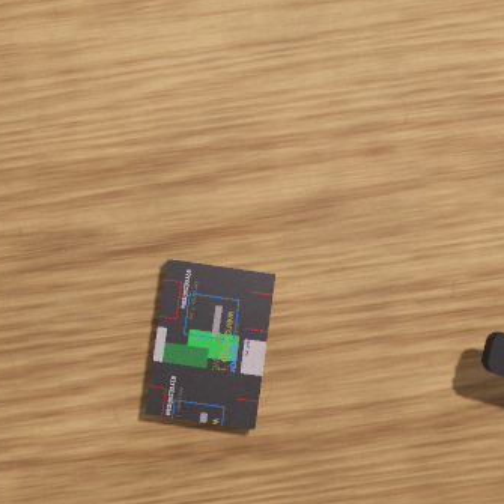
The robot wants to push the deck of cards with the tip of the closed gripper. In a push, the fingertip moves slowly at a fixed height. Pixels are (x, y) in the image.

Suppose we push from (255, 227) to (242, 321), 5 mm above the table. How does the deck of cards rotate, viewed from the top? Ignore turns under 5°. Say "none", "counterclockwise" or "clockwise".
clockwise
